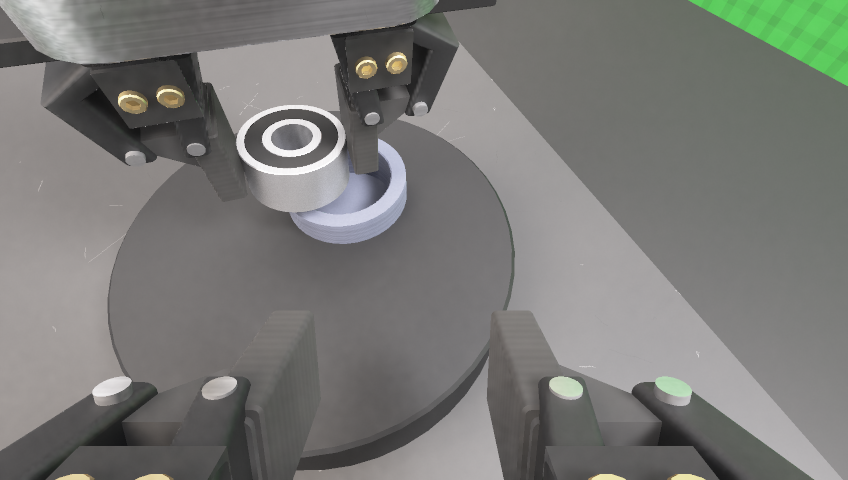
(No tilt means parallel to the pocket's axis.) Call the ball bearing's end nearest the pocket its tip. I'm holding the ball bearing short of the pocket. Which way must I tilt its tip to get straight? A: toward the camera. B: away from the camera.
B
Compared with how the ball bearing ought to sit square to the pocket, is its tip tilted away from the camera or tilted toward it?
Toward it
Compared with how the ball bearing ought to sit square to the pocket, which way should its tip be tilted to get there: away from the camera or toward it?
Away from the camera
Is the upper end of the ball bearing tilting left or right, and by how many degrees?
Right, 5 degrees
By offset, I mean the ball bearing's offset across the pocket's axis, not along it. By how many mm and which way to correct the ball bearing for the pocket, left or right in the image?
15.6 mm right
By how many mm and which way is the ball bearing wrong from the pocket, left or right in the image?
15.6 mm left
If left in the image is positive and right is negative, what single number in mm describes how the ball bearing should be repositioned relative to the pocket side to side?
-15.6 mm
